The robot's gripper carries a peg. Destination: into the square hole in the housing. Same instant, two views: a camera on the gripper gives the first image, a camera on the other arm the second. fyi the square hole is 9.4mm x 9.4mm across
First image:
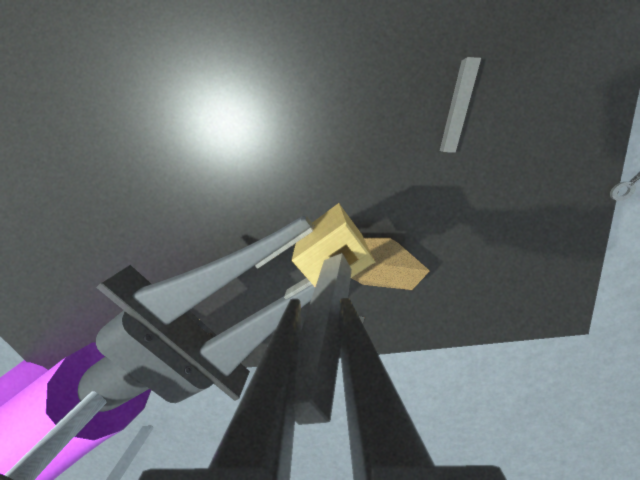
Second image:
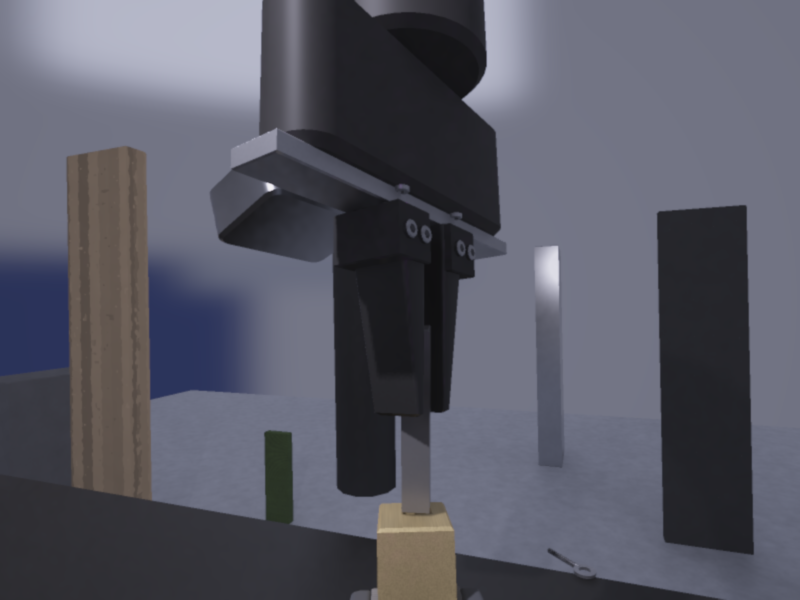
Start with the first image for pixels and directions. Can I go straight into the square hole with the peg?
Not yet. Swing the peg's rear end 13° right and 7° towards the camera, pivoting on its tip. Twist it 7° counterclockwise, as seen from its rear end. Shift the peg 0.3 cm right and 0.1 cm towards the camera. Then slide it straight in.
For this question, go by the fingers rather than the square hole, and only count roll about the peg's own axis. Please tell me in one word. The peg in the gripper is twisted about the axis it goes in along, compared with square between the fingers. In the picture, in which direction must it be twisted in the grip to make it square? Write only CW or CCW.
CW
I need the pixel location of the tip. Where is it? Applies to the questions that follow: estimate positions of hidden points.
(337, 264)
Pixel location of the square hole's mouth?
(344, 258)
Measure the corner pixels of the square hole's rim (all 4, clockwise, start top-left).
(329, 256), (346, 244), (358, 260), (341, 271)
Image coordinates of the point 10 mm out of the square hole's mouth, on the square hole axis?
(346, 268)
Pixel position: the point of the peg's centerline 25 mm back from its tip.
(328, 304)
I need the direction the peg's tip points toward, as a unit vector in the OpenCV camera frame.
[0.19, -0.48, 0.85]
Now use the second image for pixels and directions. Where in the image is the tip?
(416, 506)
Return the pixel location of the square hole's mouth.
(416, 509)
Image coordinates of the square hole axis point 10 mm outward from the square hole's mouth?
(415, 479)
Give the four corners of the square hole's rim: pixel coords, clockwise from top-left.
(402, 506), (428, 505), (430, 513), (402, 514)
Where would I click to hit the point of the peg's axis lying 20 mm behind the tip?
(416, 449)
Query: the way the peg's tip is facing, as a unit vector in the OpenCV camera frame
[0.01, 0.99, 0.11]
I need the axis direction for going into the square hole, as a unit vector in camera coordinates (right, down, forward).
[0.02, 0.99, -0.14]
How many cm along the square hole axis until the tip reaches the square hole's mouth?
0.2 cm
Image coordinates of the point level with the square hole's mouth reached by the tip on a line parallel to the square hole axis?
(416, 512)
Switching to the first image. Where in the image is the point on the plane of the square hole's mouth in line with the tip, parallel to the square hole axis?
(337, 262)
